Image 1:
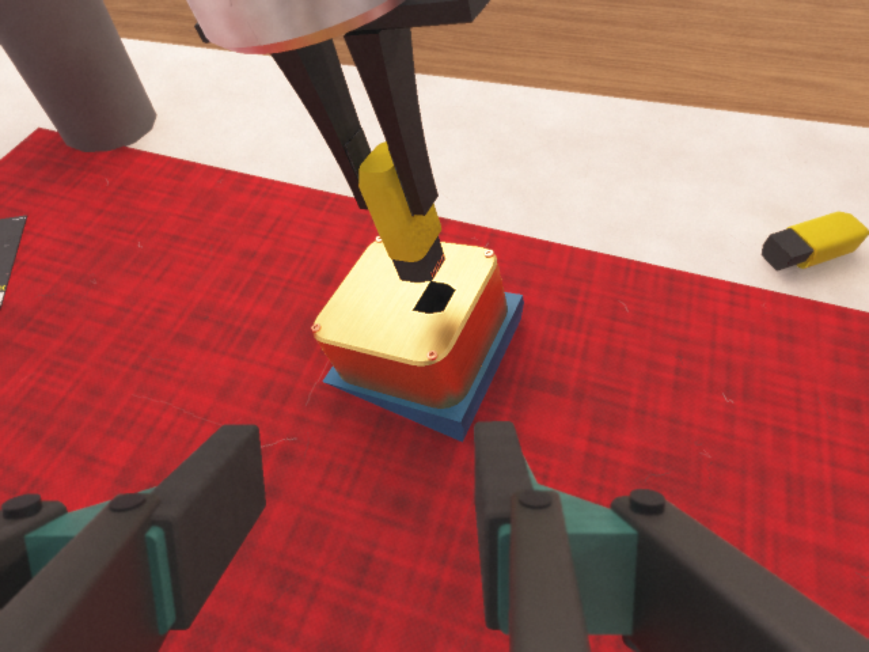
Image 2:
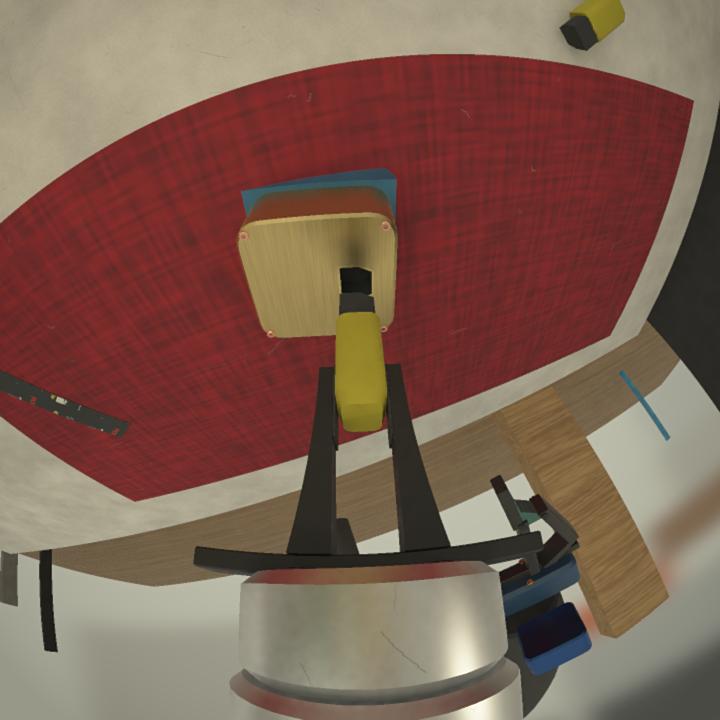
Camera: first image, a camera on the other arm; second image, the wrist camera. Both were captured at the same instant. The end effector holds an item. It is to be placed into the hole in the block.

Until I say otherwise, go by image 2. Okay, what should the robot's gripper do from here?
It's lined up and straight, so guide it straight in.
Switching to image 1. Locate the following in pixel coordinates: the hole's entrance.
[435, 298]
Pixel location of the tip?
[424, 267]
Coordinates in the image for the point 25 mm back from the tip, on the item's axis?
[407, 221]
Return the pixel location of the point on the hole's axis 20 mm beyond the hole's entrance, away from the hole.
[423, 265]
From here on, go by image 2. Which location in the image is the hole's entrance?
[356, 283]
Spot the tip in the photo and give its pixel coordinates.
[357, 308]
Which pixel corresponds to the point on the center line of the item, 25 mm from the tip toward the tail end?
[359, 352]
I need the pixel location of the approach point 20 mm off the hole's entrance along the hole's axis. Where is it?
[357, 311]
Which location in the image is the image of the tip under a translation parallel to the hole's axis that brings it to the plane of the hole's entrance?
[356, 283]
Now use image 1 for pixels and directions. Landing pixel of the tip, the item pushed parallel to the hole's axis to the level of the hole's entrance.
[435, 297]
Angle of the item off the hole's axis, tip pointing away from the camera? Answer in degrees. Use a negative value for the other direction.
0
